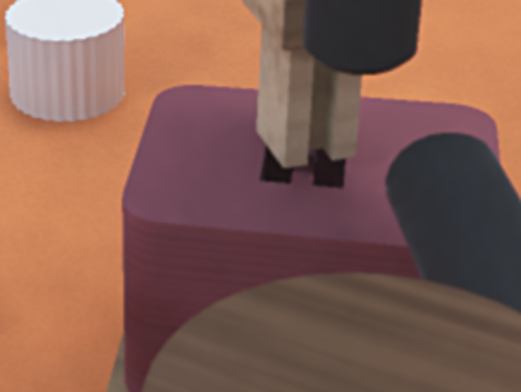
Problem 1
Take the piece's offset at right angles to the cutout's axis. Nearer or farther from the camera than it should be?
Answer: farther

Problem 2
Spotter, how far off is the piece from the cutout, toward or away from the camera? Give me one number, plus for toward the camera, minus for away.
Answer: -0.8 mm

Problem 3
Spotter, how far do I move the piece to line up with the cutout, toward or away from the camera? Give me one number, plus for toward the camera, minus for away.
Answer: +0.8 mm

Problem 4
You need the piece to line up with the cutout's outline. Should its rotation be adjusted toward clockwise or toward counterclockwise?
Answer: It should be adjusted toward clockwise.
